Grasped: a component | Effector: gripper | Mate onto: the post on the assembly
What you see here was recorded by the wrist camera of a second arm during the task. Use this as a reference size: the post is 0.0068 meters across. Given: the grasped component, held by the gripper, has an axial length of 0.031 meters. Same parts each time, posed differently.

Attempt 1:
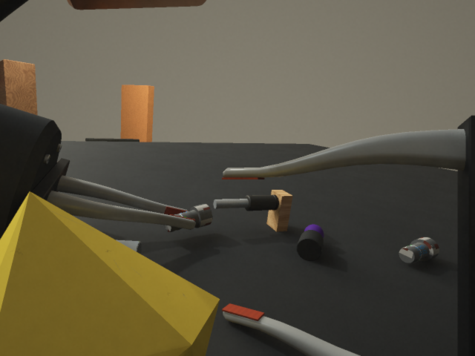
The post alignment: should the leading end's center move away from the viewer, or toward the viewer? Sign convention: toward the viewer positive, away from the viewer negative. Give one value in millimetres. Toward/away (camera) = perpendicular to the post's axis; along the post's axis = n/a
2.8
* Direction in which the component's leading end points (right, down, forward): [0.77, -0.14, 0.62]

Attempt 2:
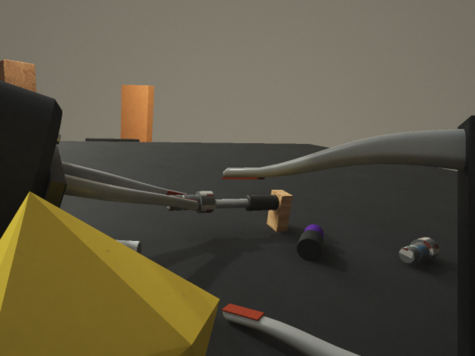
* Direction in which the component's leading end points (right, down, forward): [0.89, 0.01, 0.46]

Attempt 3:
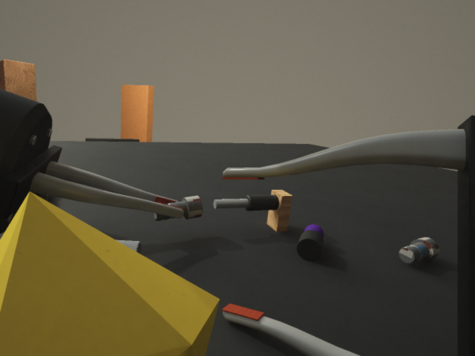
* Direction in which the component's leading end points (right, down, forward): [0.88, -0.11, 0.47]
